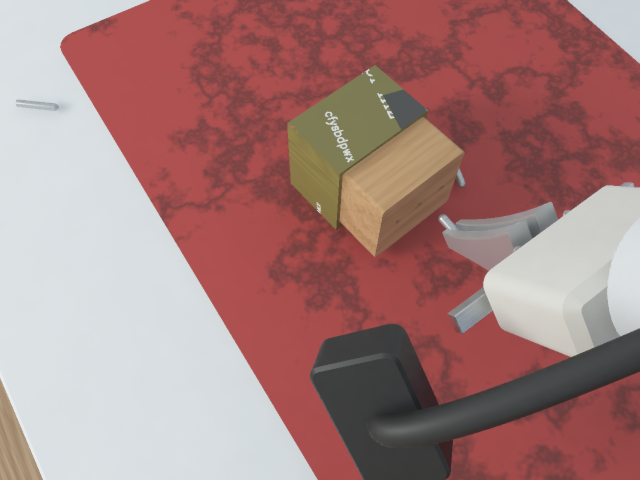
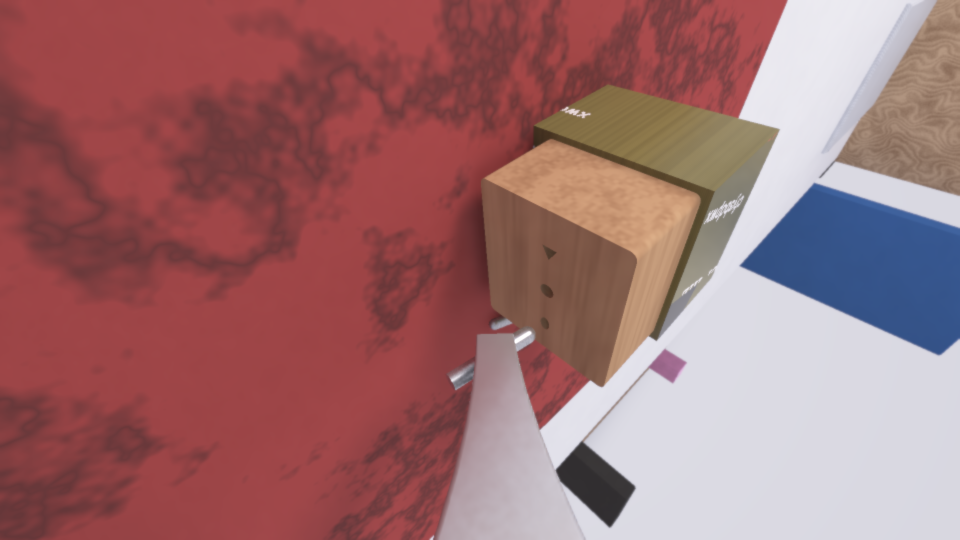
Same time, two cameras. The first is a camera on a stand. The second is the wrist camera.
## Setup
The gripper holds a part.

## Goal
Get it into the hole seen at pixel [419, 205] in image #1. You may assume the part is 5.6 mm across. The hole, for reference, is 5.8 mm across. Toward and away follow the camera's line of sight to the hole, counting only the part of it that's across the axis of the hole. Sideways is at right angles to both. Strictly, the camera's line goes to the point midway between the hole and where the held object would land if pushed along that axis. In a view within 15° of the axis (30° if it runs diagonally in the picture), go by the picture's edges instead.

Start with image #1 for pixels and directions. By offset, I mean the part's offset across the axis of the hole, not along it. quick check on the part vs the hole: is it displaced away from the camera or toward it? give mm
toward the camera, 6.5 mm
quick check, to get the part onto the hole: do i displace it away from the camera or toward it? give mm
away from the camera, 6.5 mm
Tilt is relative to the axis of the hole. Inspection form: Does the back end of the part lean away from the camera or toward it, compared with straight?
The back end leans 9° away from the camera.
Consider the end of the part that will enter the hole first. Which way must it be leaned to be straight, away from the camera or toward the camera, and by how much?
Away from the camera, 9°
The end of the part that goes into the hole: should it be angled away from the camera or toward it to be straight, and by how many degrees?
Away from the camera, 9°
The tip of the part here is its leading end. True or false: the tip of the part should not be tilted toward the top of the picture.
True
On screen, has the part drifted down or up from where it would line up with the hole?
Up
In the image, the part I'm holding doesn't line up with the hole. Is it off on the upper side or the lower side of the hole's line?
upper
